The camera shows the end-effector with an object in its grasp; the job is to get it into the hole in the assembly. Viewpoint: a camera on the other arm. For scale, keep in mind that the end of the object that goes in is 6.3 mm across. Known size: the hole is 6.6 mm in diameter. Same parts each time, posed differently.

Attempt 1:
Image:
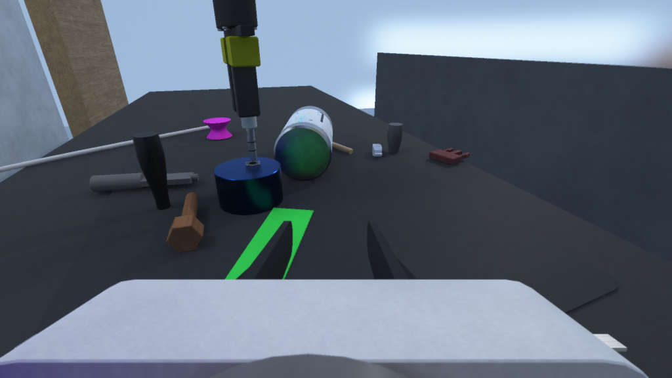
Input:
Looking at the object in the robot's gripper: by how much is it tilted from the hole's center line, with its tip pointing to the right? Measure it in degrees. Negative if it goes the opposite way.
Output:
0
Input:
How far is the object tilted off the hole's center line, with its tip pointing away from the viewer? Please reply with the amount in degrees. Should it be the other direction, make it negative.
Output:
0
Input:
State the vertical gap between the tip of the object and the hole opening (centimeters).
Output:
0.1 cm

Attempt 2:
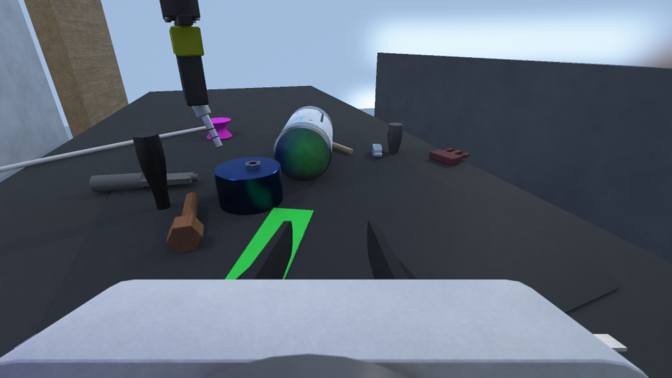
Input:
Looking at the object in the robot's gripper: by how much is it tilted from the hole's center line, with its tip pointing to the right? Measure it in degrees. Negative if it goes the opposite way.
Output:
17
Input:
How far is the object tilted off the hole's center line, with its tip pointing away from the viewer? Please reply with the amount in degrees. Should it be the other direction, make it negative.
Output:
-15
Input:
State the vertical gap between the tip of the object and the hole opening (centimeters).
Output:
1.1 cm

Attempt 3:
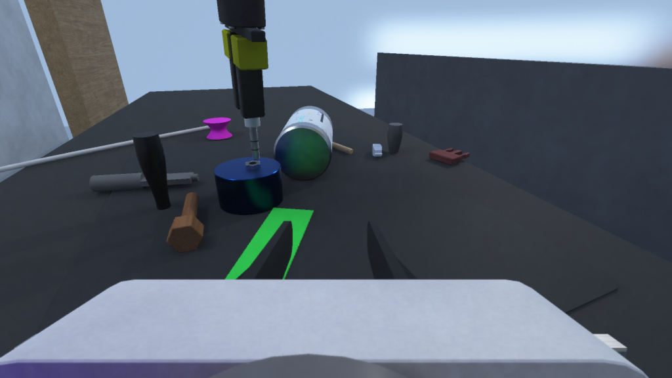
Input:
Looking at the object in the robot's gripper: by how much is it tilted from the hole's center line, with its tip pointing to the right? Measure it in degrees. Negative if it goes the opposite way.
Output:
0
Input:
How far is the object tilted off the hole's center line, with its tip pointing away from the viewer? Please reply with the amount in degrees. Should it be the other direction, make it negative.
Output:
3
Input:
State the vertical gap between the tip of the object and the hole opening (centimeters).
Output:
0.4 cm
